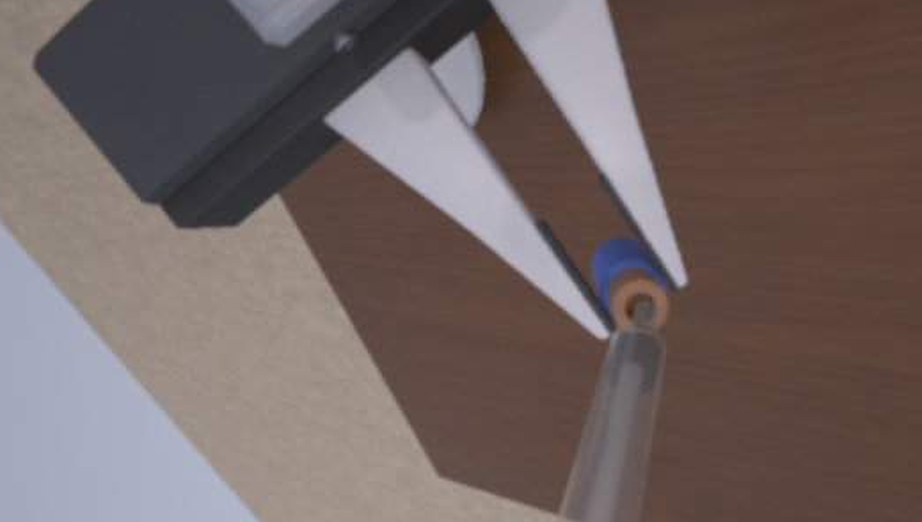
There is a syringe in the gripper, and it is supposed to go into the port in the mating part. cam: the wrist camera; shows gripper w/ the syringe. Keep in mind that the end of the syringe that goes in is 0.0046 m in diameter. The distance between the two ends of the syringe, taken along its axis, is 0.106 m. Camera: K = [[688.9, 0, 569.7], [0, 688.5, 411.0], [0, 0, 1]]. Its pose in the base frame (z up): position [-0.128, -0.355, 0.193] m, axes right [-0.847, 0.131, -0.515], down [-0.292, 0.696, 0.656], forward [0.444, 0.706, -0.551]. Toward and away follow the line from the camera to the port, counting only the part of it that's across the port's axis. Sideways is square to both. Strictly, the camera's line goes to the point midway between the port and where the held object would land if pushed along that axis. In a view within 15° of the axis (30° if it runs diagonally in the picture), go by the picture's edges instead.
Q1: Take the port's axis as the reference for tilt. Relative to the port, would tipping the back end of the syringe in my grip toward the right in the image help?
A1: Yes
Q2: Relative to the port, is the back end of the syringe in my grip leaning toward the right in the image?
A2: No
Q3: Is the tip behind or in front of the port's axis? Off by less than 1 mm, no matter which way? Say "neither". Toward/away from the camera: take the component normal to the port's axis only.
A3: in front
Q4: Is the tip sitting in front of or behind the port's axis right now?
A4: in front
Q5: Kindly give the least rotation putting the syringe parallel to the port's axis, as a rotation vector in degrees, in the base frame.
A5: [12, -14, 2]
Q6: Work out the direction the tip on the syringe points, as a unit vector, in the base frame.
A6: [0.36, 0.19, -0.91]
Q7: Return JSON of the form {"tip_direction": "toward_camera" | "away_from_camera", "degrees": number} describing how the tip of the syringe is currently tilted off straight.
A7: {"tip_direction": "toward_camera", "degrees": 5.3}
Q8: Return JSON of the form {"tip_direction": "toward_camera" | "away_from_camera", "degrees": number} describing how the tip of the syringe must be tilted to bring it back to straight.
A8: {"tip_direction": "away_from_camera", "degrees": 5.3}
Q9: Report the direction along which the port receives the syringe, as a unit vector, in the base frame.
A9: [0.55, 0.38, -0.75]
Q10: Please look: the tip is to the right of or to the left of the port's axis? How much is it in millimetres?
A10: right, 1.0 mm
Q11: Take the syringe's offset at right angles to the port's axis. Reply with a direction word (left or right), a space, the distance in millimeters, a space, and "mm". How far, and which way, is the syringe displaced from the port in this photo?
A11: right 1.0 mm
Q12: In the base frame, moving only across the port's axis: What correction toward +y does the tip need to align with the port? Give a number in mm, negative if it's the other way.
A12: 1.8
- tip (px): (646, 309)
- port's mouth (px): (640, 308)
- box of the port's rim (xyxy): [624, 292, 656, 323]
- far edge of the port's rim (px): (647, 321)
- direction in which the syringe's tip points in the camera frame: [0.19, -0.57, 0.80]
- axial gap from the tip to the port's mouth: 8.2 mm
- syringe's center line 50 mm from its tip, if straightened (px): (701, 412)
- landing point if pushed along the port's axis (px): (641, 298)
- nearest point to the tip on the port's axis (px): (645, 319)
